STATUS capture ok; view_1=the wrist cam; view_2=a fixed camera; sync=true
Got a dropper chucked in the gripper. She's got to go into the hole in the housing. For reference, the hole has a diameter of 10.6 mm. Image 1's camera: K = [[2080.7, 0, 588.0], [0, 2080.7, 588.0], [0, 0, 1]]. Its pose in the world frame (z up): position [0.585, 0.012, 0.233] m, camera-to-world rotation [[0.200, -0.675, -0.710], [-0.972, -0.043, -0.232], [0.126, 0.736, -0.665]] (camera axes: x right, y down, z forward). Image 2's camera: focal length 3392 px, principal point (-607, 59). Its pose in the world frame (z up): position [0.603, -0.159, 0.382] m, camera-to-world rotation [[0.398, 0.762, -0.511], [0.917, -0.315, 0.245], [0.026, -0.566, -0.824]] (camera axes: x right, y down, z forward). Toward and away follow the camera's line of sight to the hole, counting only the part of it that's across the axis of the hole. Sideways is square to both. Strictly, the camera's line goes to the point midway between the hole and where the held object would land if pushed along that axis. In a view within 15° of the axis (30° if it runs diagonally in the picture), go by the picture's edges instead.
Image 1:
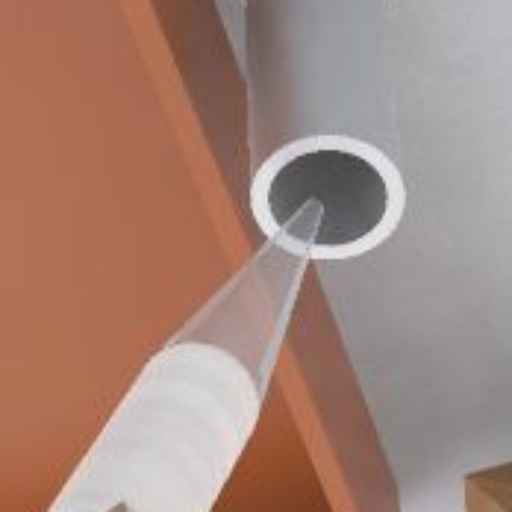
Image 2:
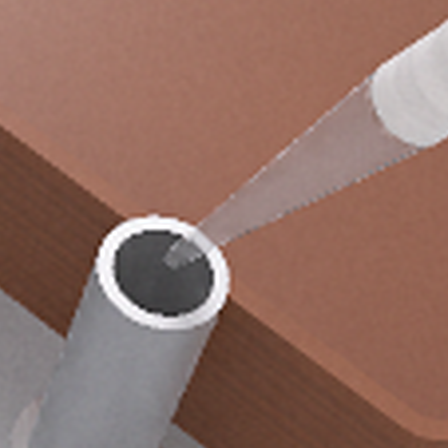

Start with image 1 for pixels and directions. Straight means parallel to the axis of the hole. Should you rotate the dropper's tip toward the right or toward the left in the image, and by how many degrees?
Toward the left, 13°
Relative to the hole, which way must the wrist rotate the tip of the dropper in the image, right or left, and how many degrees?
Left, 13 degrees
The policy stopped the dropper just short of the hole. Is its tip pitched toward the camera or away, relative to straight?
Its tip is pitched away from the camera.
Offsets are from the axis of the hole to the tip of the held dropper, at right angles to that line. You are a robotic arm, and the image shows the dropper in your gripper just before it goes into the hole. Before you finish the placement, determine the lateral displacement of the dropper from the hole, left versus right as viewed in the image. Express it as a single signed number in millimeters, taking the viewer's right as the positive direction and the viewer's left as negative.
-1.3 mm
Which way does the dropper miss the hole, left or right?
left
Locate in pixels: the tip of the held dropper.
(314, 208)
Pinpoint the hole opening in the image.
(328, 199)
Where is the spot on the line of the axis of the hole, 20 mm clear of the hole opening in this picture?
(338, 347)
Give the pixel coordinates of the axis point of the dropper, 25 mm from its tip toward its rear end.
(248, 317)
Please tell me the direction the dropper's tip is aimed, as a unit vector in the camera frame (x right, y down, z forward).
[0.09, -0.50, 0.86]
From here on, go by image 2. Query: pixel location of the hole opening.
(163, 272)
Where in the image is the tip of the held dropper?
(170, 260)
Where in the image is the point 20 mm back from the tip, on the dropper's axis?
(283, 186)
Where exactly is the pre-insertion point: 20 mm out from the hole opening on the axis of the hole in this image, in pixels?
(206, 168)
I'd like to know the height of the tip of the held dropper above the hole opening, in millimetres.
0.5
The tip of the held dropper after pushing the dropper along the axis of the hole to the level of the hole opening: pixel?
(169, 262)
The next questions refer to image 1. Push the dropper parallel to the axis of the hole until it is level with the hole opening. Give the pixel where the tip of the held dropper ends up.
(313, 205)
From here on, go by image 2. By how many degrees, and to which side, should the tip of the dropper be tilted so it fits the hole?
22° to the right
